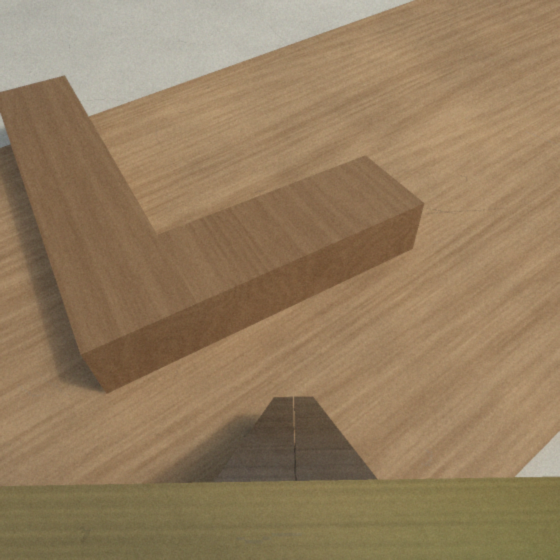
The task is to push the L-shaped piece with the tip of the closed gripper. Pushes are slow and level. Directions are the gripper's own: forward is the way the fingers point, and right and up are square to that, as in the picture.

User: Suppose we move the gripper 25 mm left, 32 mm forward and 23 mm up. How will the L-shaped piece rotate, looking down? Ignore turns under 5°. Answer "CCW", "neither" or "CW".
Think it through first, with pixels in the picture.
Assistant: The push goes from [294, 422] to [198, 288].
In the picture, it goes mostly up.
The center of mass is at [146, 209].
The push's line passes through the center of mass.
Pushing up, through the center of mass, slides it with almost no turn.
Answer: neither
